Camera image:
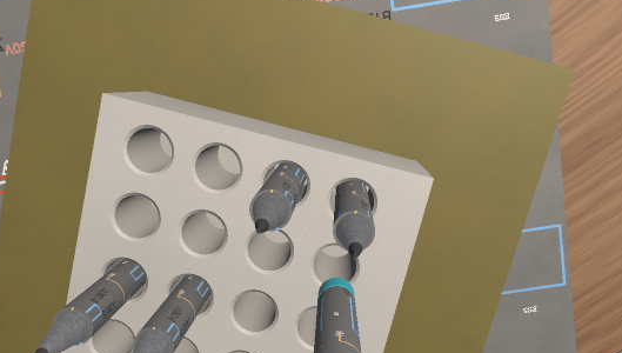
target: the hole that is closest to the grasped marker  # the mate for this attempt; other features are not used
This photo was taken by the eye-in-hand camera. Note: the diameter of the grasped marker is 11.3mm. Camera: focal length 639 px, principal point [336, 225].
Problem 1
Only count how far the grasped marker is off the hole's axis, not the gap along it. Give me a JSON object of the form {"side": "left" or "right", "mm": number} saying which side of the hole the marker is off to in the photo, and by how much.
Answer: {"side": "right", "mm": 0.8}

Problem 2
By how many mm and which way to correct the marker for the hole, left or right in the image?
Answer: 0.8 mm left

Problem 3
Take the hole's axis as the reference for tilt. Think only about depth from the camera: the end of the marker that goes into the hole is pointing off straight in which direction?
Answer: Away from the camera

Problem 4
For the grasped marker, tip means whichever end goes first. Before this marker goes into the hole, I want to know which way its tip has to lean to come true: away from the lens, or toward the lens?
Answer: Toward the lens

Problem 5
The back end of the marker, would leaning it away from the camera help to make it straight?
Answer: Yes

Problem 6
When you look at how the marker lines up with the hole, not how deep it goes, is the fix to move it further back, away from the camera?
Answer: No

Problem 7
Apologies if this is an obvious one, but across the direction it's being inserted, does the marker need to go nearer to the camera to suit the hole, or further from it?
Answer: nearer
